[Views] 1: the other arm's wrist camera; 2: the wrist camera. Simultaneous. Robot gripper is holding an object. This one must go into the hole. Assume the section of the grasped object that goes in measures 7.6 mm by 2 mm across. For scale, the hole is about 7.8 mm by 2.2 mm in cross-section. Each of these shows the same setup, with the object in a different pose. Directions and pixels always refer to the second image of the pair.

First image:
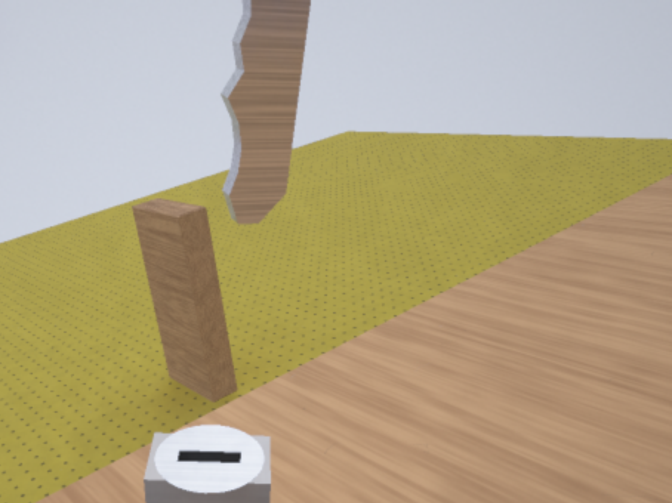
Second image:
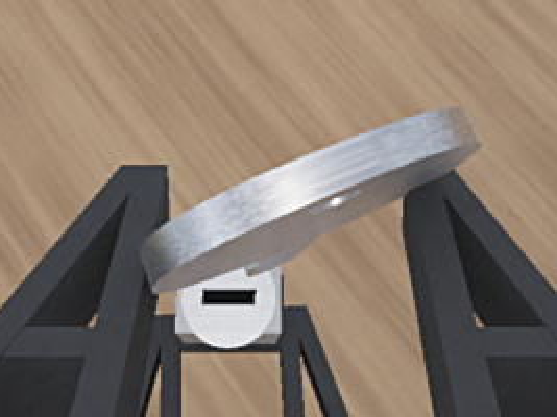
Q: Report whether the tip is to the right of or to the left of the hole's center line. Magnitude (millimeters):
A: 4.0 mm right

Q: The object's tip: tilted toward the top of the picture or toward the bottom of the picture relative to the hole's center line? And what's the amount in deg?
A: 0°

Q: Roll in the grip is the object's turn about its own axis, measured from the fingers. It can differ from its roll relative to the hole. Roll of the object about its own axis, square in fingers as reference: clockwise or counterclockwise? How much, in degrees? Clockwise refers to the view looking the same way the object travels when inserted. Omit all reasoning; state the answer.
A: 23° counterclockwise

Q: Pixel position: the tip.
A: (261, 264)

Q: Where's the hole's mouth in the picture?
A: (228, 297)

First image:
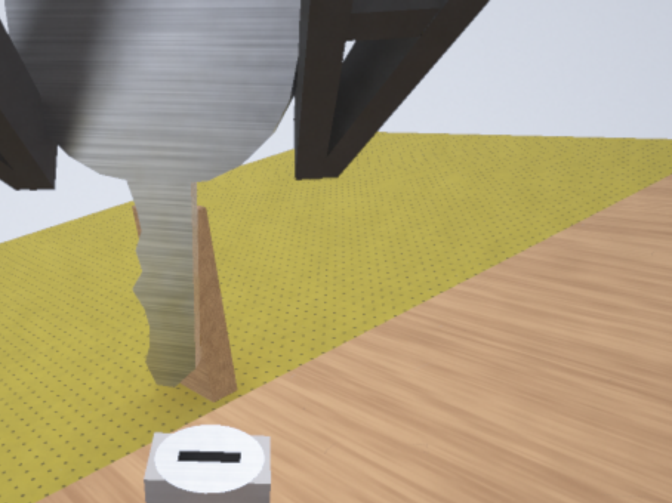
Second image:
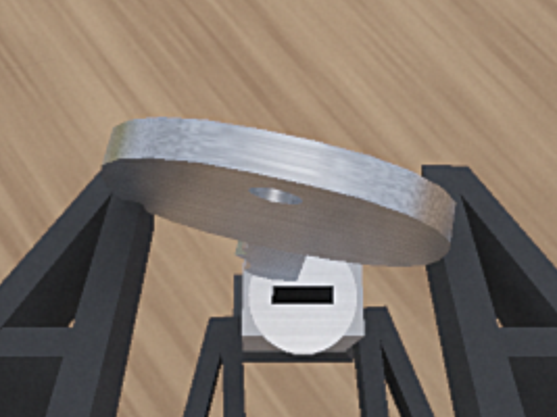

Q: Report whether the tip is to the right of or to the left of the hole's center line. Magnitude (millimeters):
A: 4.9 mm left

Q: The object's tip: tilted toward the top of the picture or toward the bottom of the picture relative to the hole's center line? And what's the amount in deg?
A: 0°

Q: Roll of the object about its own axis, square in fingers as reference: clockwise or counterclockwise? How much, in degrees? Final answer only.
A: 12° clockwise

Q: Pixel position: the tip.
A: (265, 269)

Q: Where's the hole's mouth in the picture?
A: (302, 295)

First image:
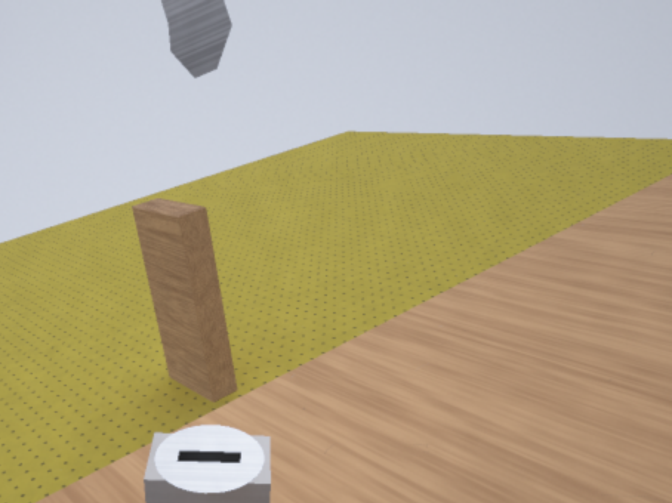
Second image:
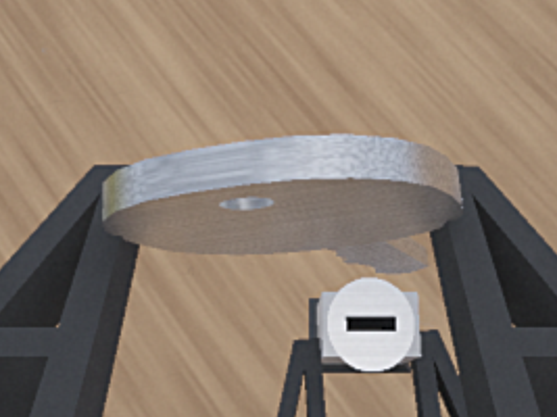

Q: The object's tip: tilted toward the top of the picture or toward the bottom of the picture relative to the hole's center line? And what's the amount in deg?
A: 0°

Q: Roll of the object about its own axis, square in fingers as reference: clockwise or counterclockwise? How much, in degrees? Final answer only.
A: 4° counterclockwise

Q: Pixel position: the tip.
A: (401, 264)

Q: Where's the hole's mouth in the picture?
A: (370, 323)
